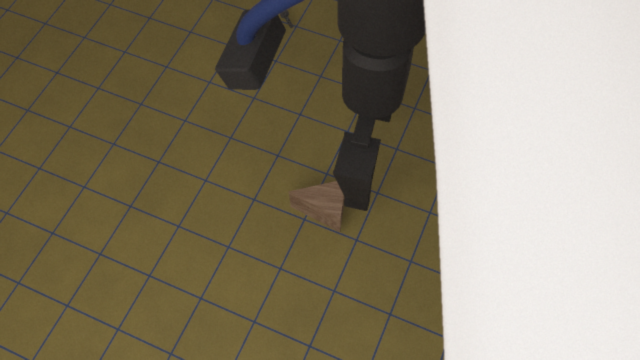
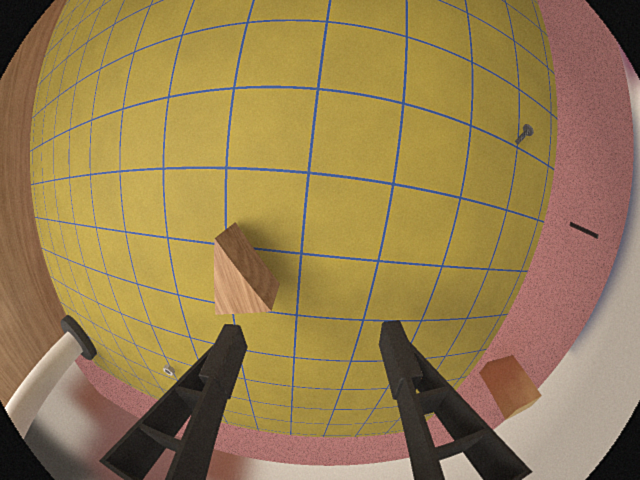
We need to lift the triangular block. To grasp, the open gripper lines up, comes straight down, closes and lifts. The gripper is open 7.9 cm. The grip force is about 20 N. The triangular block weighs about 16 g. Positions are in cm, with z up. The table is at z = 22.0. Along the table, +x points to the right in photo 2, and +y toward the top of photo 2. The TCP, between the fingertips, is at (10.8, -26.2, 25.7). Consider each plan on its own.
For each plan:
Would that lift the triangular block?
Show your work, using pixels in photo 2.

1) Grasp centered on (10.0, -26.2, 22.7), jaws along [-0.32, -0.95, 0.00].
Open fingertips: (287, 343) and (320, 256)
Their height above the table: 0.7 cm
Way in: clear.
Between the pads: nothing. They close 1.0 cm to the side of it.
Answer: No

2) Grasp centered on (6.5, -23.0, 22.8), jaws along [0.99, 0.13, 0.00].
Open fingertips: (193, 269) and (304, 258)
Their height above the table: 0.8 cm
Way in: clear.
The fingers overlap it by 2.2 cm from their tips.
Width at the pads: 2.7 cm
Once gripped, the pads press on it about 20° from head-on.
Weight: about 16 g
Center of mass: (241, 277), 0.5 cm horizontally from the middle of where it's gripped
The pads can hold that.
Answer: Yes

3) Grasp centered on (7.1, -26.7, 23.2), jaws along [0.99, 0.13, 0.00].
Open fingertips: (210, 315) and (316, 311)
Their height above the table: 1.2 cm
Way in: clear.
Between the pads: nothing. They close 0.6 cm to the side of it.
Answer: No

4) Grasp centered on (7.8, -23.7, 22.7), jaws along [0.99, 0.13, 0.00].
Open fingertips: (212, 277) and (327, 267)
Their height above the table: 0.7 cm
Way in: clear.
The fingers overlap it by 2.3 cm from their tips.
Width at the pads: 3.4 cm
Once gripped, the pads press on it head-on.
Weight: about 16 g
Center of mass: (241, 277), 0.3 cm horizontally from the middle of where it's gripped
The pads can hold that.
Answer: Yes

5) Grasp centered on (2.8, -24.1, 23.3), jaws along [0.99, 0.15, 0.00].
Open fingertips: (156, 283) and (246, 275)
Their height above the table: 1.3 cm
Way in: a finger hits the triangular block at (233, 276).
Answer: No

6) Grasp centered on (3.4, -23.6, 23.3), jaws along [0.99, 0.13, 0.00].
Open fingertips: (159, 276) and (253, 269)
Their height above the table: 1.3 cm
Way in: a finger hits the triangular block at (244, 277).
Answer: No
